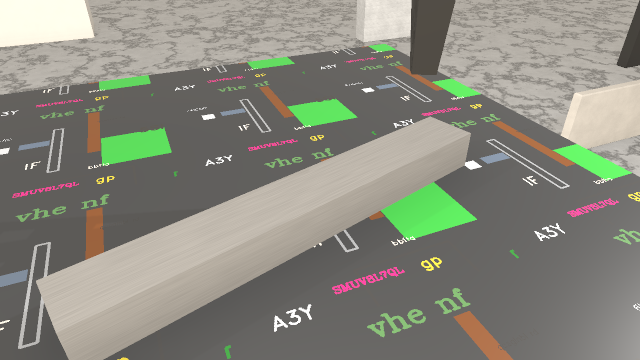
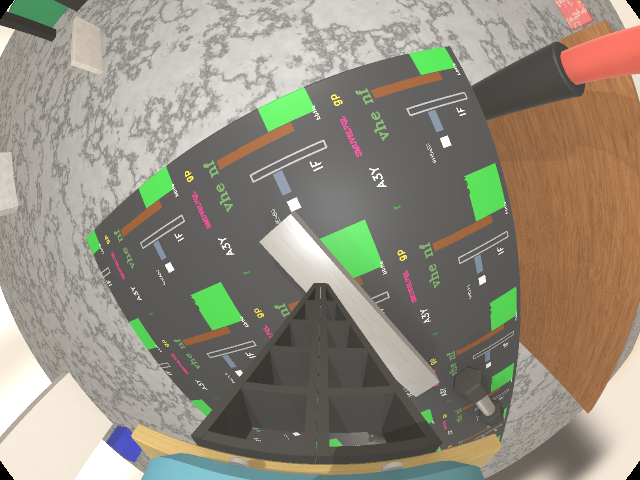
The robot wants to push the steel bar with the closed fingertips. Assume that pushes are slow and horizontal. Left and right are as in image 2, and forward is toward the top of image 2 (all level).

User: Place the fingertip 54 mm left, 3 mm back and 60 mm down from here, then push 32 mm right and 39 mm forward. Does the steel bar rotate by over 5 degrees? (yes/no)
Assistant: yes
